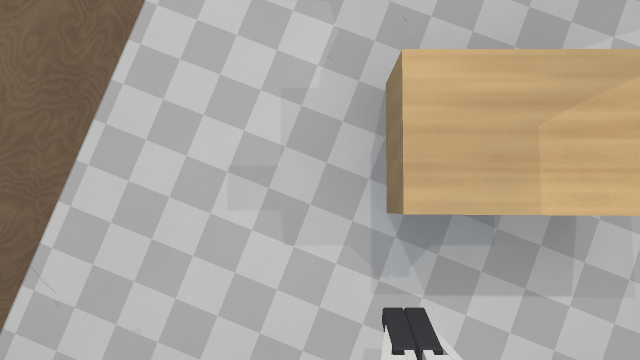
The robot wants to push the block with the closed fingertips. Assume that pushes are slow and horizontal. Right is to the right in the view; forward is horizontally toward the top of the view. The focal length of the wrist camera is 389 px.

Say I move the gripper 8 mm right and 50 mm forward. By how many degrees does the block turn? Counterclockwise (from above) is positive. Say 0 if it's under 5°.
-15

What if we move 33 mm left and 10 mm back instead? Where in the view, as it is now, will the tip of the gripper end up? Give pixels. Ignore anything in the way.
[310, 345]
